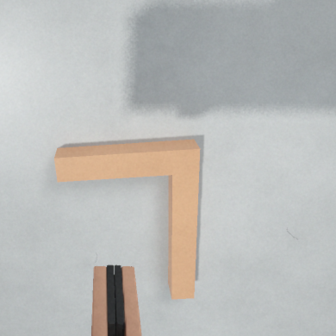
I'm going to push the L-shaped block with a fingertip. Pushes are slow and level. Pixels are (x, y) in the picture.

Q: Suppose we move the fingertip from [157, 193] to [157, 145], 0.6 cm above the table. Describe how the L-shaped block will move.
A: It slides along with almost no turn.
